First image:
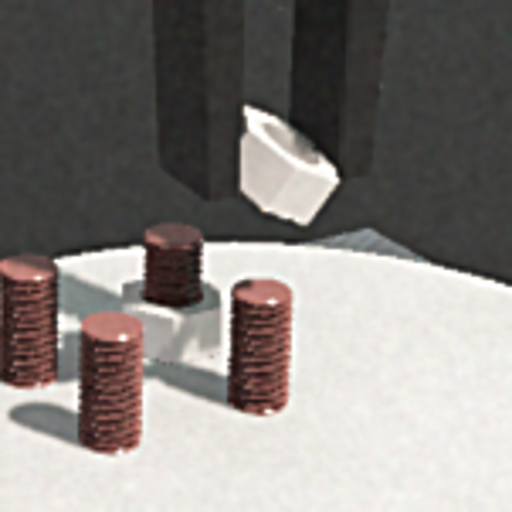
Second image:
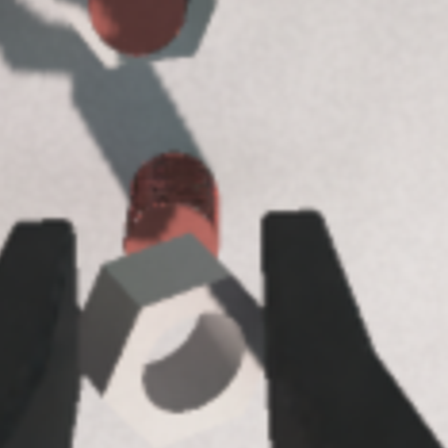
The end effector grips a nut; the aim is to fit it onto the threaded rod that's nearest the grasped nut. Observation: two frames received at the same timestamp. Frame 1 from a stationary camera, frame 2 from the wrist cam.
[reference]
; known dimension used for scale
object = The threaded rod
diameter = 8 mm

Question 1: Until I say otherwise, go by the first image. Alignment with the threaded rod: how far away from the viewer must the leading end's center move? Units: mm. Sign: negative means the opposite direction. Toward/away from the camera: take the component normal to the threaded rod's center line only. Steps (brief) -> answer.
The first image: leading end at (259, 187), threaded rod at (262, 289)
The second image: leading end at (151, 316), threaded rod at (171, 249)
Let g be the gap along the axis, d the offset away from the first image's camera, and s the offset to the right in the first image
s ≈ -0.8 mm
In the first image it looks 12.3 mm out along the axis: 0.92 g + 0.4 d = 12.3
In the second image it looks 5.0 mm out along the axis: 0.31 g - 0.86 d + 0.4 s = 5.0
Solving: g = 13.9 mm, d = -1.2 mm
So: 1.2

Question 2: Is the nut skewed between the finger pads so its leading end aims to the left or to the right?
Left

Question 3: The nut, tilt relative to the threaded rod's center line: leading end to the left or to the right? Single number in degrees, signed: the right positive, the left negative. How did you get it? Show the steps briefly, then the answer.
Leading end at (259, 187)
10 mm back along its center line: (305, 123)
If it were straight, that would be at (262, 110)
The difference has a component of 43.6 px to the right
At about 8.31 px/mm, that's 43.6 / 8.31 = 5.2 mm
Its tail end leans asin(5.2 / 10) = 31° that way, so its leading end points to the left
So: -31

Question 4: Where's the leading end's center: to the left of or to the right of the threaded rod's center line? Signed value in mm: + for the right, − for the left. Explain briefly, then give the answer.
Leading end at (259, 187), threaded rod at (262, 289)
Gap along the axis ≈ 13.9 mm
Pushed straight on, it lands at (255, 292)
Its miss has a component of 6.2 px to the left
Scale that way ≈ 8.1 px/mm
Offset = 6.2 / 8.1 = 0.8 mm
So: -0.8

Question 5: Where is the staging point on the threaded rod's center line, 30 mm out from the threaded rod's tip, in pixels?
(270, 60)

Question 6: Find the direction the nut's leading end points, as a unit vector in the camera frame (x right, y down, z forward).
[-0.52, 0.80, 0.30]

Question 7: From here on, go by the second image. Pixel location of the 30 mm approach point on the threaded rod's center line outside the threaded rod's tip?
(163, 388)

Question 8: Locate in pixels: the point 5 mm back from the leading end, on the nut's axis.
(182, 350)

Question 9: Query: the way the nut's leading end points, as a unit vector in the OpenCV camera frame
[-0.49, -0.41, 0.76]

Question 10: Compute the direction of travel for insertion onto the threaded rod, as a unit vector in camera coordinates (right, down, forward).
[-0.02, -0.23, 0.97]

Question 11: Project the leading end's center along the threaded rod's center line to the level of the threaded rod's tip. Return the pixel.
(156, 257)

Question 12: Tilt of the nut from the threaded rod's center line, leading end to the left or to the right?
Left

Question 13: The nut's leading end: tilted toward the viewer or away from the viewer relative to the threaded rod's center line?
Toward

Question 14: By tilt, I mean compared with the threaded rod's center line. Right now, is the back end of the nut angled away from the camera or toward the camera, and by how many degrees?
Away from the camera, 13 degrees

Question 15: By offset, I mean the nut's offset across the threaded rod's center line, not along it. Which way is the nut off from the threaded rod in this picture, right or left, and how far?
Left, 1.2 mm

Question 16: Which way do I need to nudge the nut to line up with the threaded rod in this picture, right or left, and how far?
Right, 1.2 mm
